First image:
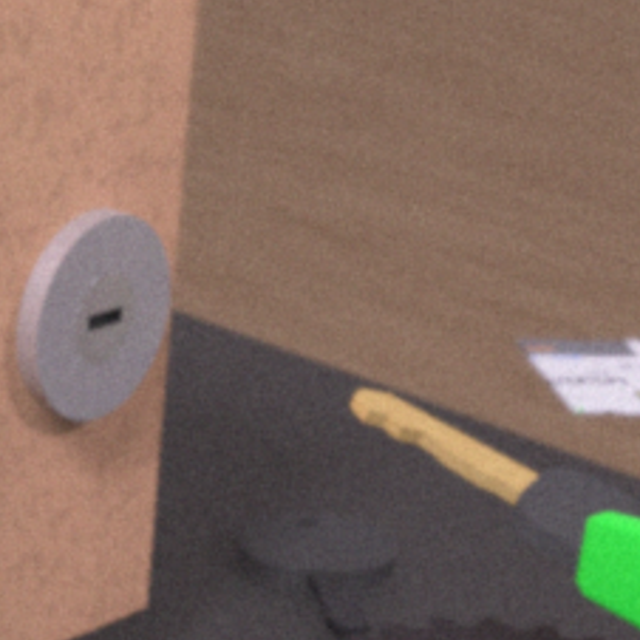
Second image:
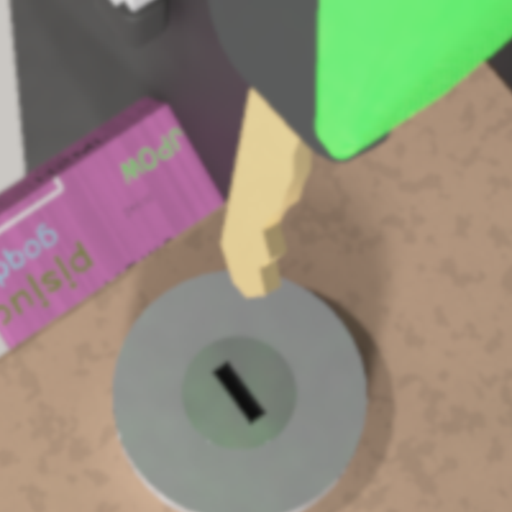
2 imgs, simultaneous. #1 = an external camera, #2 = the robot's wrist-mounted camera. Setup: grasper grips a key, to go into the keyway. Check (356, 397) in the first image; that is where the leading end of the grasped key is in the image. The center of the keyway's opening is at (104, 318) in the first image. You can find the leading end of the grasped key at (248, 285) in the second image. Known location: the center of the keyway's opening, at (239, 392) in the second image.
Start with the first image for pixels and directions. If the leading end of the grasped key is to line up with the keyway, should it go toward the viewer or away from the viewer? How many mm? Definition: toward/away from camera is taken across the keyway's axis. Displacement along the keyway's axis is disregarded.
away, 0.2 mm
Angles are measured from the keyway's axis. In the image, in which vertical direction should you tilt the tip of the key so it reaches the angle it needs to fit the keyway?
Down
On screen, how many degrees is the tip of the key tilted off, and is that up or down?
11°, up
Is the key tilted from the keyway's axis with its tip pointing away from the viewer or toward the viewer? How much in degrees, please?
toward, 18°
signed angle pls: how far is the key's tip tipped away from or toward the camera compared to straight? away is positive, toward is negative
-18°
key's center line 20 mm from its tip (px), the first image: (489, 470)
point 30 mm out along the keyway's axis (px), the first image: (278, 372)
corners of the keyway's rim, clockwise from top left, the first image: (88, 316), (122, 305), (121, 321), (86, 332)
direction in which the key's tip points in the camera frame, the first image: [-0.82, -0.50, 0.27]
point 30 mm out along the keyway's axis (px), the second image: (244, 321)
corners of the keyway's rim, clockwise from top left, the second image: (211, 371), (227, 360), (267, 413), (250, 425)
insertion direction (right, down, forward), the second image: [0.03, 0.41, 0.91]
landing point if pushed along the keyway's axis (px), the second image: (239, 393)
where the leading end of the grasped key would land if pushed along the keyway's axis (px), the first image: (104, 319)
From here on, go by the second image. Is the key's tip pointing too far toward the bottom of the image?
Yes
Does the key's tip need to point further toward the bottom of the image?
No
